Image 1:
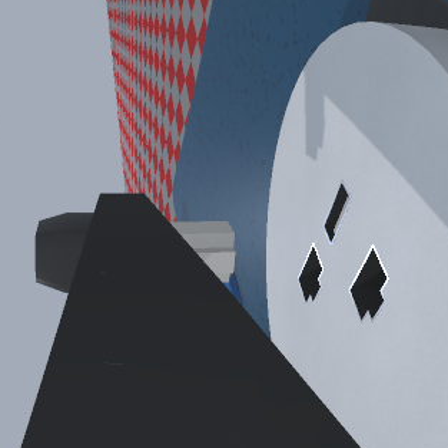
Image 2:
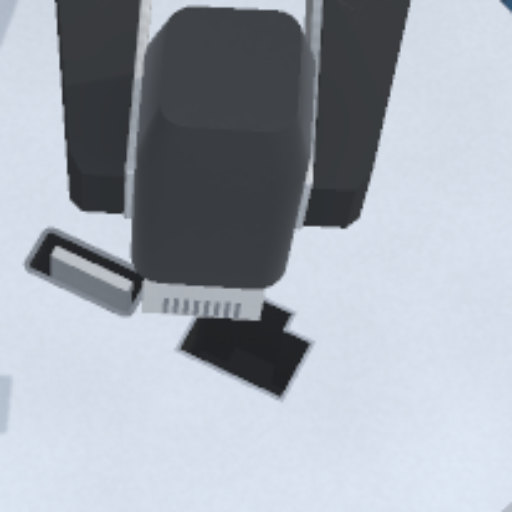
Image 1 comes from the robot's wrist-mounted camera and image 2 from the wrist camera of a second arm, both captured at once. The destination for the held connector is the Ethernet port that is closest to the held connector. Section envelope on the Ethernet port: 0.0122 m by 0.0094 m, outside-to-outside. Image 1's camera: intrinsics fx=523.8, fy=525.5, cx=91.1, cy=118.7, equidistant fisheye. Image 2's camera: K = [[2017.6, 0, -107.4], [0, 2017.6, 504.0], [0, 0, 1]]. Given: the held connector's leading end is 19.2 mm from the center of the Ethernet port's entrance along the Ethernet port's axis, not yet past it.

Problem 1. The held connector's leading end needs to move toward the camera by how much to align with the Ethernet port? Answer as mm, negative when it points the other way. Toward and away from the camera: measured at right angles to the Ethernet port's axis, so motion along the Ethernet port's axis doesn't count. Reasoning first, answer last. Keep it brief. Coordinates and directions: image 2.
Image 2: tip at (202, 287), Ethernet port at (244, 346)
Image 1: tip at (229, 251), Ethernet port at (310, 274)
Let g be the gap along the axis, d the offset away from image 2's camera, and s the offset to the right in image 2
s ≈ -5.3 mm
In image 2 it looks 5.0 mm out along the axis: 0.41 g + 0.91 d + 0.03 s = 5.0
In image 1 it looks 17.4 mm out along the axis: 0.92 g - 0.33 d + 0.22 s = 17.4
Solving: g = 19.1 mm, d = -2.9 mm
=> -2.9

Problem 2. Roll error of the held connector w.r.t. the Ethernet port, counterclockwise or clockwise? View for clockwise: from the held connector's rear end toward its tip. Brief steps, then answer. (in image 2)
Across its tip, its midline runs from (143, 283) to (261, 291)
Matched to the Ethernet port, that would run from (150, 263) to (254, 312)
So it's rolled about 23° counterclockwise
=> Counterclockwise

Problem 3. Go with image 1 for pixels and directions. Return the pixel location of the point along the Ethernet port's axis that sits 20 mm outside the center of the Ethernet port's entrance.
(225, 279)

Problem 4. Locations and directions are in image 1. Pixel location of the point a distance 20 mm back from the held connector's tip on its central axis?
(137, 252)

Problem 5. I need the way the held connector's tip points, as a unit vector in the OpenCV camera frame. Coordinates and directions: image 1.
[1.00, 0.01, 0.00]

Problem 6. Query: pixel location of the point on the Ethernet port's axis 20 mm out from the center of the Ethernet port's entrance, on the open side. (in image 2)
(260, 265)

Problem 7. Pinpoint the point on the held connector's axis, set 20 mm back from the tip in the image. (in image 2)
(214, 192)

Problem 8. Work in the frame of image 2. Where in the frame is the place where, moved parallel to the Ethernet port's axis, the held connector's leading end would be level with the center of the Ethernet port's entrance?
(192, 363)

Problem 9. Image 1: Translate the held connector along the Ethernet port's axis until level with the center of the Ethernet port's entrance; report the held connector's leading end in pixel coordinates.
(310, 248)
